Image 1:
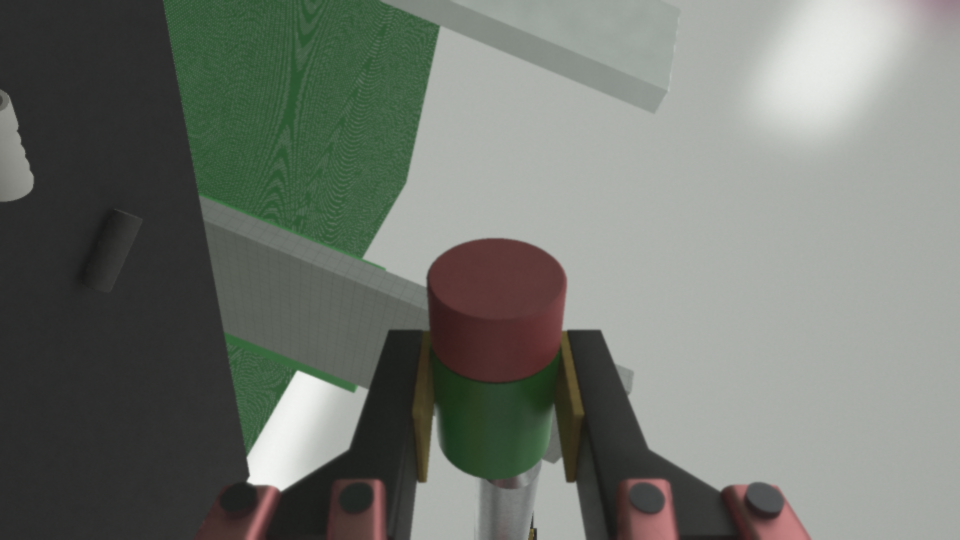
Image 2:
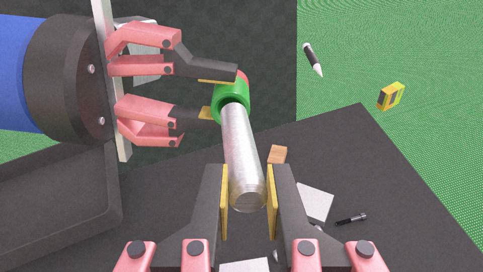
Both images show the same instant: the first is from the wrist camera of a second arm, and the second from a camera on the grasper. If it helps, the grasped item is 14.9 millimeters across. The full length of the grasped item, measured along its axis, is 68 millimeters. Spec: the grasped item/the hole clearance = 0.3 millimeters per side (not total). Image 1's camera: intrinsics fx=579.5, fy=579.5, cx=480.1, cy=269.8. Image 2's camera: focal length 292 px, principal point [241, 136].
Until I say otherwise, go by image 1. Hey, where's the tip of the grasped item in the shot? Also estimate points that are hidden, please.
[509, 453]
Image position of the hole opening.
[493, 430]
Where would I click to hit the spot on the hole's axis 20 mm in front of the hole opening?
[492, 486]
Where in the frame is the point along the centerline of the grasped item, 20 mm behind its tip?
[505, 495]
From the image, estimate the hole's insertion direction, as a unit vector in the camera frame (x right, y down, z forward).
[0.00, -0.80, -0.60]
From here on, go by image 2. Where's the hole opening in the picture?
[230, 110]
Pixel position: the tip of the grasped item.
[233, 112]
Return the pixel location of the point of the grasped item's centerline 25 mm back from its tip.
[237, 137]
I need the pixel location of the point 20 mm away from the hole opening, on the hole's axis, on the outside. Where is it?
[229, 127]
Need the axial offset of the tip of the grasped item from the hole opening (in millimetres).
10.2
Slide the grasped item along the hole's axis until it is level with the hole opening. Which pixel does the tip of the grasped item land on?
[233, 104]
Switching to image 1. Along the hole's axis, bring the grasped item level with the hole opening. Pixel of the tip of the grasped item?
[511, 424]
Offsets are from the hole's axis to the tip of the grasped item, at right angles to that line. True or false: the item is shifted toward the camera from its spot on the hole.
False
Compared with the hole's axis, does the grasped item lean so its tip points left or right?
Right
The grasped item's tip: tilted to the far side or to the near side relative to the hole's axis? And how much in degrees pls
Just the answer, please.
6 deg to the near side
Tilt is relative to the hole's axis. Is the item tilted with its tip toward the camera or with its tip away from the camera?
It's tilted 6° with its tip toward the camera.
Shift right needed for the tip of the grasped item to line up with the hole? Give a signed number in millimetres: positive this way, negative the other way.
-3.7
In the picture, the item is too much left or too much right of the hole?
Too much right
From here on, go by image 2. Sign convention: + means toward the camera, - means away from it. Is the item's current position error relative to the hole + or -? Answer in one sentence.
The error is +.
